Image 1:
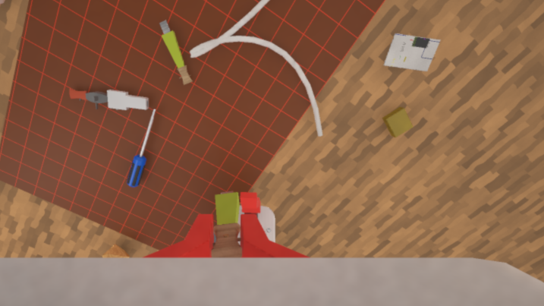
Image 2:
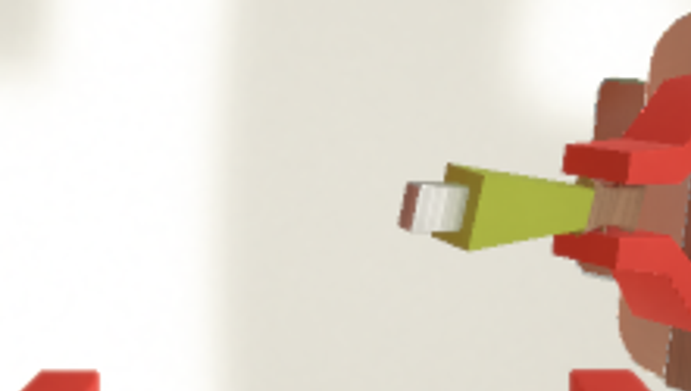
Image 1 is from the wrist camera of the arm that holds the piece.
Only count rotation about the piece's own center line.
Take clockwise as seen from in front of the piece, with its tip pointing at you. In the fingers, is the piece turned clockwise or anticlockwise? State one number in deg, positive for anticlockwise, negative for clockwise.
-7

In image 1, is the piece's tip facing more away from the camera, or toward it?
Away

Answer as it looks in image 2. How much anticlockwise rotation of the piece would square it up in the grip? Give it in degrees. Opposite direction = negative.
7

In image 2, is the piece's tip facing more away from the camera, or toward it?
Toward

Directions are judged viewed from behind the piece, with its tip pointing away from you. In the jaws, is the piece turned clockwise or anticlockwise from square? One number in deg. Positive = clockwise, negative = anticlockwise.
-7
